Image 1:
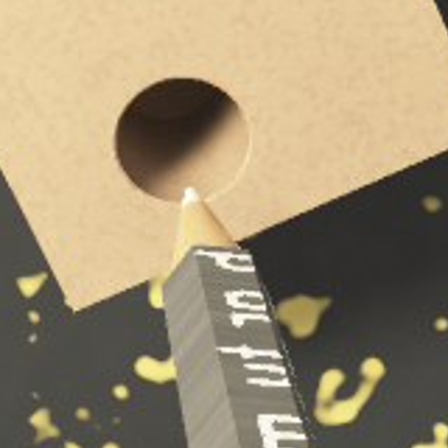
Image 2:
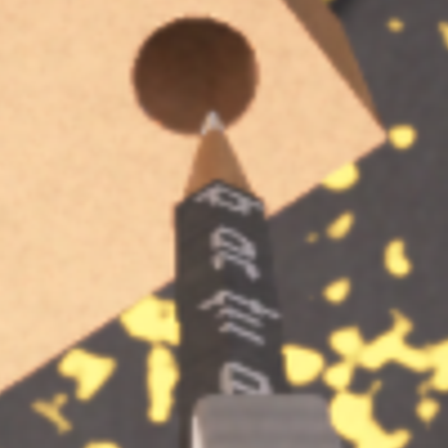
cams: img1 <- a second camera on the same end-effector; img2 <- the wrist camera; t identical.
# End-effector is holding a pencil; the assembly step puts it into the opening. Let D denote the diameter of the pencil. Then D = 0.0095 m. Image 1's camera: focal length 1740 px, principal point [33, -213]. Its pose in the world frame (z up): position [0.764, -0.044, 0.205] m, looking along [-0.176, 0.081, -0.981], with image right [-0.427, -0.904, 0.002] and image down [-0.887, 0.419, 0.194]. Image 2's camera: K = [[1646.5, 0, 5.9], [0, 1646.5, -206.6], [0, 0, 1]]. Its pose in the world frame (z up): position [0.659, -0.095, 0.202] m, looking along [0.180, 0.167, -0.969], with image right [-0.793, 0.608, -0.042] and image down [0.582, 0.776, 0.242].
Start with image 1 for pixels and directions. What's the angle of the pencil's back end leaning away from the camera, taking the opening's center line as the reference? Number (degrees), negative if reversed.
-2
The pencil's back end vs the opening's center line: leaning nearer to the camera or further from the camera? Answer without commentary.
Nearer
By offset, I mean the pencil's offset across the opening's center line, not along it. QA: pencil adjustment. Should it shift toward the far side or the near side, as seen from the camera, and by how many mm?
Near side, 1 mm
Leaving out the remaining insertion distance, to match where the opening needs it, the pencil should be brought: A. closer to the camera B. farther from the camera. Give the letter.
A
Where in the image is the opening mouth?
[182, 142]
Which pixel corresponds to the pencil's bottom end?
[190, 192]
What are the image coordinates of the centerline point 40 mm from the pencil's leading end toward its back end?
[239, 392]
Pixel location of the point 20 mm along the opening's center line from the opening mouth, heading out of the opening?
[201, 226]
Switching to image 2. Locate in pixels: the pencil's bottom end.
[212, 116]
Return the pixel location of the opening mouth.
[196, 76]
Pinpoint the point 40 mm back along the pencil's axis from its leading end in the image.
[229, 335]
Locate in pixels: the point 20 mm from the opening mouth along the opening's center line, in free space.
[210, 159]
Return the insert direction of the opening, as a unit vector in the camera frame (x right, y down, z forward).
[0.04, -0.24, 0.97]
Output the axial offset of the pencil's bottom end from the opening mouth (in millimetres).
10 mm
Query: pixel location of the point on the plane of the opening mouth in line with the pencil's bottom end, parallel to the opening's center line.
[204, 75]
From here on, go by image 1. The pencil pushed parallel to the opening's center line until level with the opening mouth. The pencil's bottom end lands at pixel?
[181, 150]
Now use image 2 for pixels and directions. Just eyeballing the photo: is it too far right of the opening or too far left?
It's too far right.
